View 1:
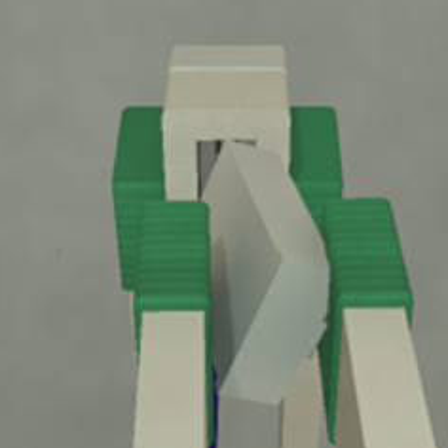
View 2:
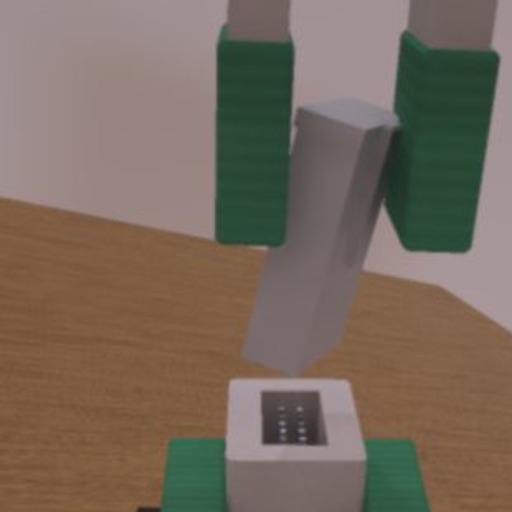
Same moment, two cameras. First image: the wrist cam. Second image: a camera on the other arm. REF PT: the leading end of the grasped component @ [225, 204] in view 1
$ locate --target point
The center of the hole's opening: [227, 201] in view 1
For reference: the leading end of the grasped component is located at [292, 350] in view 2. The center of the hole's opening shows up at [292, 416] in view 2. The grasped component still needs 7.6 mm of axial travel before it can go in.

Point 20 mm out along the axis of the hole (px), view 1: [224, 278]
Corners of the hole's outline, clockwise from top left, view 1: [196, 140], [256, 139], [255, 258], [199, 258]
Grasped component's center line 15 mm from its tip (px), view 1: [252, 266]
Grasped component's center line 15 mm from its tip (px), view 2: [324, 236]
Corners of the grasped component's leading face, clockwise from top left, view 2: [240, 358], [290, 324], [339, 343], [295, 380]
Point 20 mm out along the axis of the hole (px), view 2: [296, 261]
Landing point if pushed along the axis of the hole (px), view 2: [291, 405]
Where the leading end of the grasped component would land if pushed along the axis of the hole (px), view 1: [226, 177]
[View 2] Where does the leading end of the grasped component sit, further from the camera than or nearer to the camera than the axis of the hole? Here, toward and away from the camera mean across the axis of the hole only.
Further
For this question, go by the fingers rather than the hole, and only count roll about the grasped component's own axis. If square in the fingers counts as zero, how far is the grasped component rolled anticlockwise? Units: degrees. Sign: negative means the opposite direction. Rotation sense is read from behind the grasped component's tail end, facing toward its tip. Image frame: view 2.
-22.7
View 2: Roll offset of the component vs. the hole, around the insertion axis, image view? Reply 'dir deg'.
cw 22.4
